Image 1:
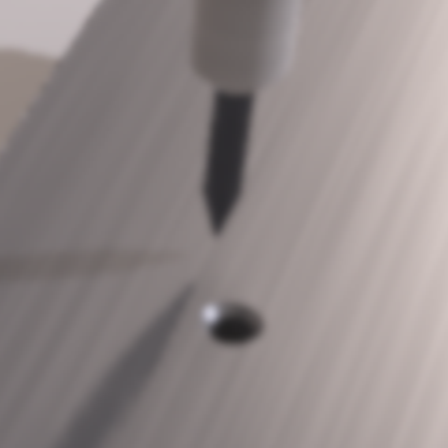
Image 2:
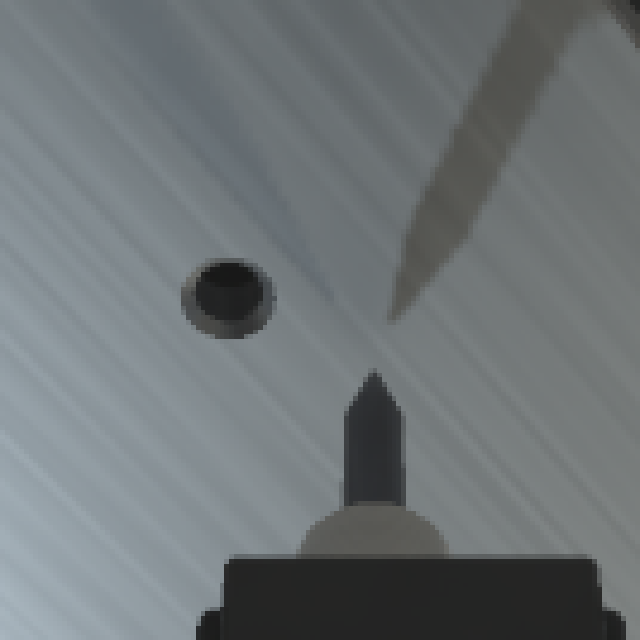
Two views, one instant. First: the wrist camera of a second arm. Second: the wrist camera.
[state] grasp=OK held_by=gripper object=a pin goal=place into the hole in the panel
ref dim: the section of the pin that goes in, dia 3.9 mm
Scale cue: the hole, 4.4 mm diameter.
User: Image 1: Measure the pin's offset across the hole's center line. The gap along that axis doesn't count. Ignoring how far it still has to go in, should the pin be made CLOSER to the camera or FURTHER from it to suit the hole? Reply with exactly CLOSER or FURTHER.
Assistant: CLOSER

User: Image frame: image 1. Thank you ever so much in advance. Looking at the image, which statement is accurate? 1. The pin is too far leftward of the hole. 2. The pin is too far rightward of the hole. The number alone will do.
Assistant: 1

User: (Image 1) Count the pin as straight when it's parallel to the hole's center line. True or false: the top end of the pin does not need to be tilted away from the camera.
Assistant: False

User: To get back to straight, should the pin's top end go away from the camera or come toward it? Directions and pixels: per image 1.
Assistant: Away

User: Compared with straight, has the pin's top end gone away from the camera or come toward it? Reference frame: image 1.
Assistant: Toward
